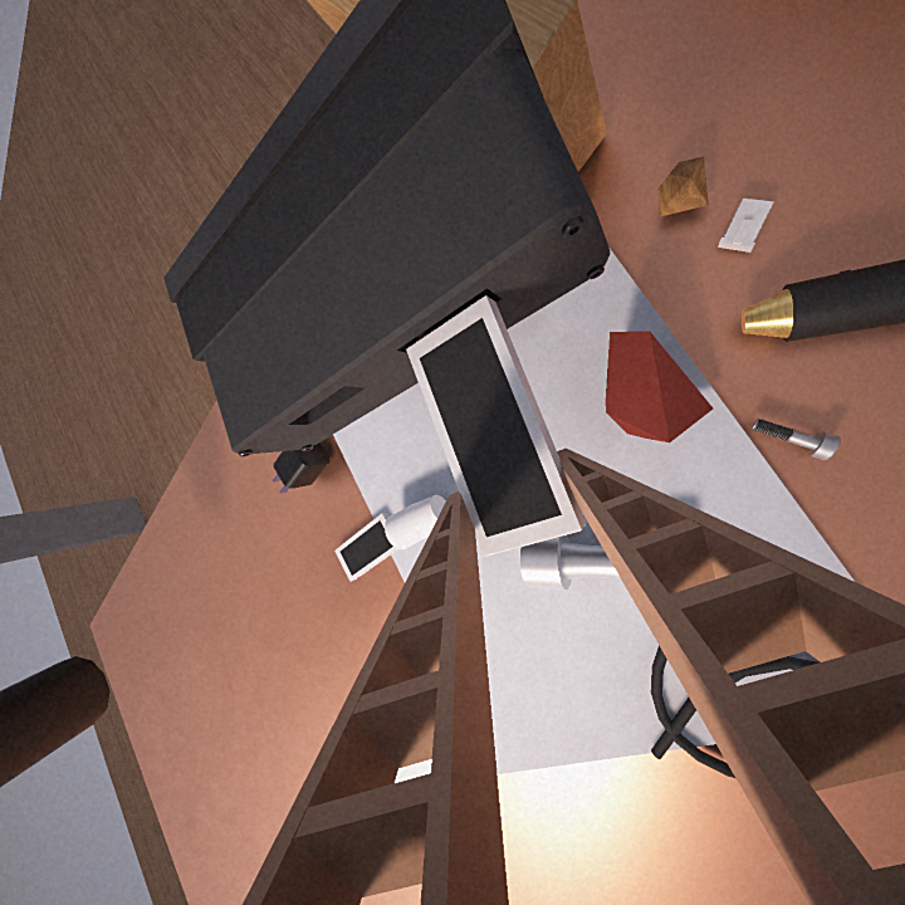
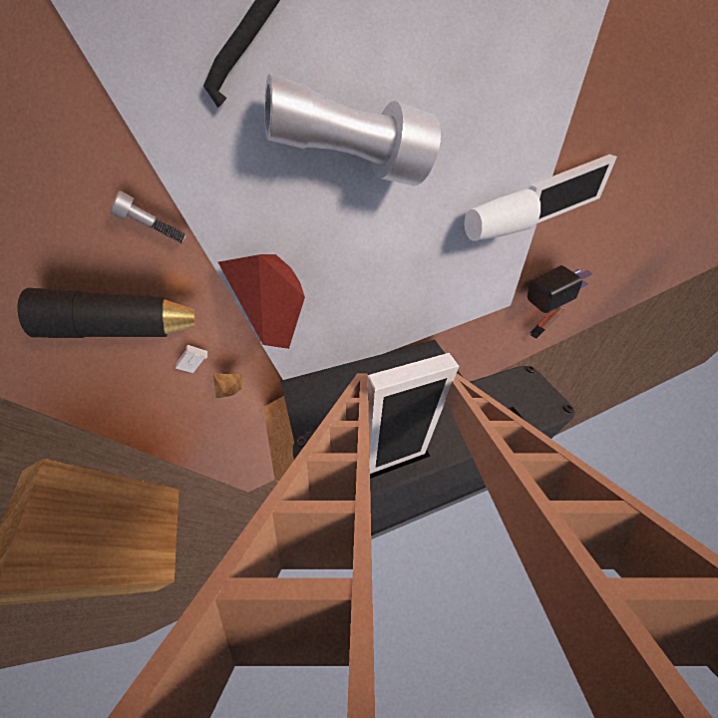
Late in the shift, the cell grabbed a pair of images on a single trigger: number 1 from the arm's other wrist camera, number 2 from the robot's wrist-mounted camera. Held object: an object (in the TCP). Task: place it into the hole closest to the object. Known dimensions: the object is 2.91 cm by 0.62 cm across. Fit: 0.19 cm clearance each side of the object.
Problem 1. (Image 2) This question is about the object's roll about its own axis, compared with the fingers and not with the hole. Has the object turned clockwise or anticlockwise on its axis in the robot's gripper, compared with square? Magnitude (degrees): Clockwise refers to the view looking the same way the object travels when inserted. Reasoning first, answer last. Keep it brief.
Across its tip, its midline runs from (366, 468) to (421, 448)
Square in the fingers, that would run from (364, 457) to (424, 458)
So it's rolled about 20° anticlockwise
Answer: anticlockwise, 20°
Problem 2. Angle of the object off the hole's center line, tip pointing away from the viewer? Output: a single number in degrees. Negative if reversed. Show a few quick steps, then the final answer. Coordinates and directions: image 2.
Tip at (394, 457)
50 mm back along its center line: (407, 398)
If it were straight, that would be at (407, 398)
The difference has a component of 0.0 px toward the viewer
At about 2.31 px/mm, that's 0.0 / 2.31 = 0.0 mm
Its rear end leans asin(0.0 / 50) = 0° that way
Answer: 0
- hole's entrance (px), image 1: (447, 325)
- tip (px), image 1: (448, 325)
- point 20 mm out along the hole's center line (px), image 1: (471, 387)
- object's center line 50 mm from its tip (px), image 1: (511, 486)
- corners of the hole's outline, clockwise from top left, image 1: (396, 350), (487, 288), (502, 298), (415, 355)
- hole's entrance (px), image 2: (395, 458)
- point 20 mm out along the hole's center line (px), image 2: (399, 438)
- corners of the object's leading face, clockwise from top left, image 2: (363, 461), (418, 442), (424, 453), (368, 474)
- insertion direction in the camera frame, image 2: [-0.02, 0.67, 0.74]
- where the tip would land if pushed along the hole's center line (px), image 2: (394, 458)
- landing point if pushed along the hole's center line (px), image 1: (448, 324)
